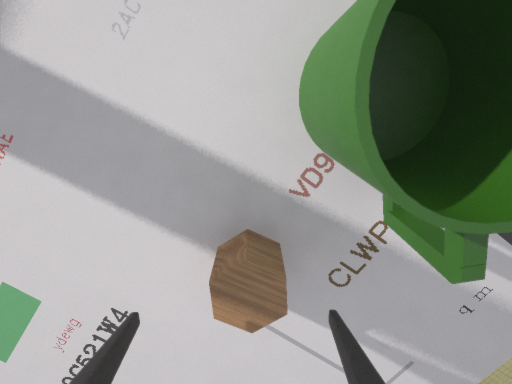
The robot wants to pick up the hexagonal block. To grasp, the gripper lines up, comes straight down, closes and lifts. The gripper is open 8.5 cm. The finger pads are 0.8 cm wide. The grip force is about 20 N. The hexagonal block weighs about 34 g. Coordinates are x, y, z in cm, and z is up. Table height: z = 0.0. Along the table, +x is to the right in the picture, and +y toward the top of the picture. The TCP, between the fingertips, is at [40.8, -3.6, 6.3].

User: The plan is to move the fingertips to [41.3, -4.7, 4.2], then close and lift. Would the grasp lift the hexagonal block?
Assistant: No

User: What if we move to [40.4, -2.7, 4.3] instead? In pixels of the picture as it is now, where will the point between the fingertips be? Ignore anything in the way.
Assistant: [228, 273]

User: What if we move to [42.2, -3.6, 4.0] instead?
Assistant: [263, 284]

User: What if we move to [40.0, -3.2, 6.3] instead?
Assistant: [215, 309]
